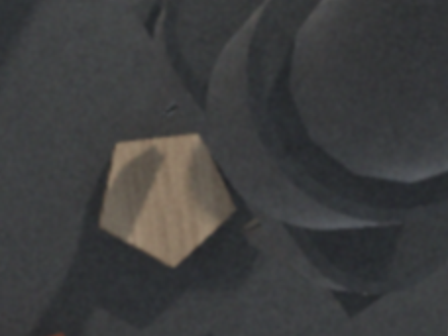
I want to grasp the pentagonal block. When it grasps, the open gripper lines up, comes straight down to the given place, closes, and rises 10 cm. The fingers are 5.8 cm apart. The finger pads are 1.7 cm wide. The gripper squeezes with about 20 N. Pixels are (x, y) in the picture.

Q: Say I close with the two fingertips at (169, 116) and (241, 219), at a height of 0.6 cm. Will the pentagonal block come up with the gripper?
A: Yes
